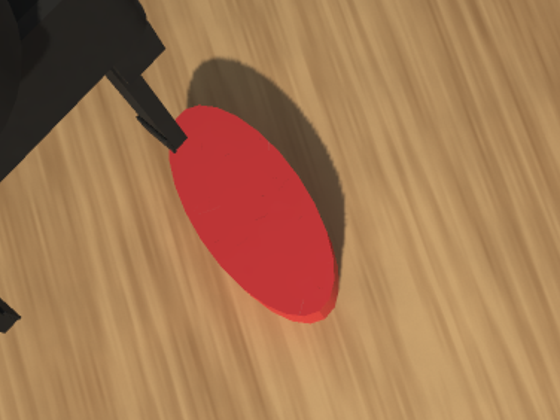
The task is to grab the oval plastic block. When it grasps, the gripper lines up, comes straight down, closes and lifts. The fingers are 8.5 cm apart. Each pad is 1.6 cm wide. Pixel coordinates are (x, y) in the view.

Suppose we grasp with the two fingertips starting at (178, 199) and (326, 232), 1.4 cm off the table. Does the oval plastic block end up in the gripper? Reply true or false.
false
